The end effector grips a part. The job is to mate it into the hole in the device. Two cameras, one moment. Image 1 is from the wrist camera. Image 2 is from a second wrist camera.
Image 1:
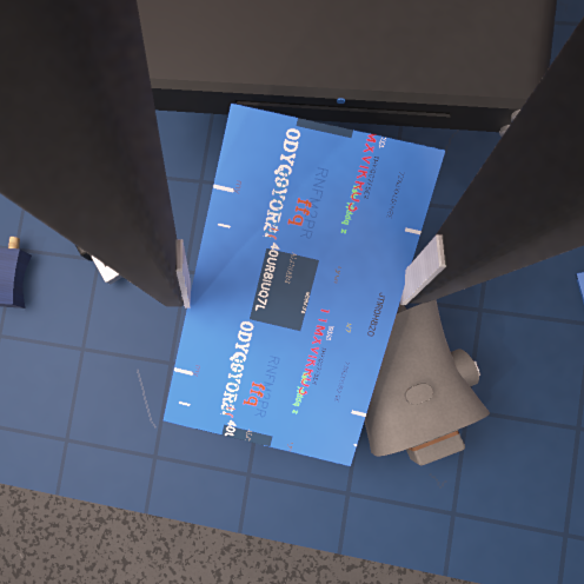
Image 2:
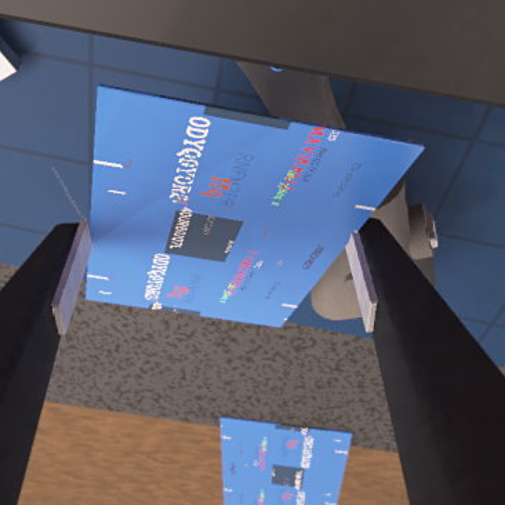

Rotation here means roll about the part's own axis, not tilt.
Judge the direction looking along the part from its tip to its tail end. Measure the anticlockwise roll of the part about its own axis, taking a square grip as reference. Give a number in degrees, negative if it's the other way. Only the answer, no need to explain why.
-4
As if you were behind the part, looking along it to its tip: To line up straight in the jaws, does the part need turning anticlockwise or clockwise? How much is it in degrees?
Clockwise, 4 degrees
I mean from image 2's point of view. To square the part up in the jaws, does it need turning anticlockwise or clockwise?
Anticlockwise
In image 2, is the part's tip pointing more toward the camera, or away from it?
Toward
